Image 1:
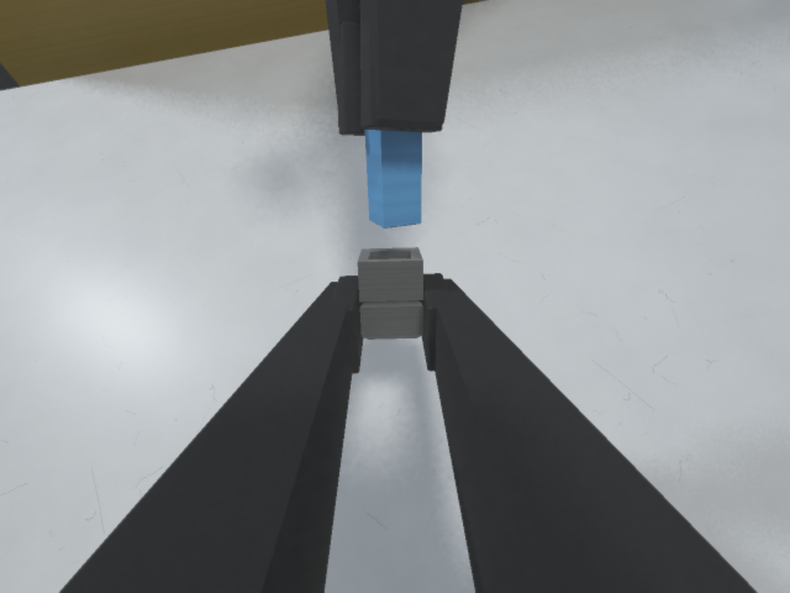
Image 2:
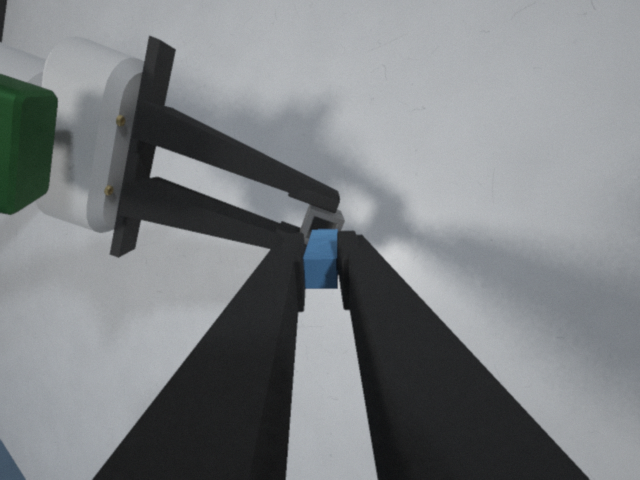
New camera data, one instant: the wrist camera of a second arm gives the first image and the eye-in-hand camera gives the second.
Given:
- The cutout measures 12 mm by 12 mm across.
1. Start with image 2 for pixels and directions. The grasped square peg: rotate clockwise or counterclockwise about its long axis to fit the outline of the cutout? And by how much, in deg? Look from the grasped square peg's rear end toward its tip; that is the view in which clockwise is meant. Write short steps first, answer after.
Across its tip, its midline runs from (313,241) to (337,241)
Matched to the cutout, that would run from (313,237) to (336,245)
So it's rolled about 23° counterclockwise
Final answer: clockwise, 23°
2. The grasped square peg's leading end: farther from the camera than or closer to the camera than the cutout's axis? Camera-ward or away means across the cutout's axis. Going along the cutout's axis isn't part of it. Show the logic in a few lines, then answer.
Image 2: tip at (325,241), cutout at (321,231)
Image 1: tip at (394,222), cutout at (390,254)
Let g be the gap along the axis, d the offset away from image 2's camera, and s the offset to the right in image 2
s ≈ 1.2 mm
In image 2 it looks 4.9 mm out along the axis: 0.29 g + 0.96 d - 0.01 s = 4.9
In image 1 it looks 9.2 mm out along the axis: 0.98 g + 0.1 d + 0.19 s = 9.2
Solving: g = 8.9 mm, d = 2.4 mm
Final answer: farther
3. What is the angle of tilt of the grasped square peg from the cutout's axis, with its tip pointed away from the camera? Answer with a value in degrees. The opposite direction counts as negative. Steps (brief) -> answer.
Tip at (325,241)
30 mm back along its center line: (322,263)
If it were straight, that would be at (328,266)
The difference has a component of 3.1 px closer to the camera
At about 2.43 px/mm, that's 3.1 / 2.43 = 1.3 mm
Its rear end leans asin(1.3 / 30) = 2° that way, so its tip points farther from the camera
Final answer: 2
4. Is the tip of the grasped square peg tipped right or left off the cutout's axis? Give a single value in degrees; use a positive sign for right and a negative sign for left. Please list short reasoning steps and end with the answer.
Tip at (325,241)
30 mm back along its center line: (322,263)
If it were straight, that would be at (328,266)
The difference has a component of 6.3 px left
At about 2.63 px/mm, that's 6.3 / 2.63 = 2.4 mm
Its rear end leans asin(2.4 / 30) = 5° that way, so its tip points right
Final answer: 5
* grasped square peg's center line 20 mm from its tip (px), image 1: (393,149)
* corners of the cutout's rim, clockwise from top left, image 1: (370,250), (409,249), (411,258), (369,259)
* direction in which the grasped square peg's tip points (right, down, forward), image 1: [0.03, 0.92, 0.39]
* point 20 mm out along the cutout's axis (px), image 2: (323,244)
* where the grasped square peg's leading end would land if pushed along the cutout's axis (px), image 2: (324,235)
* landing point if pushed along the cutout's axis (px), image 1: (395,252)
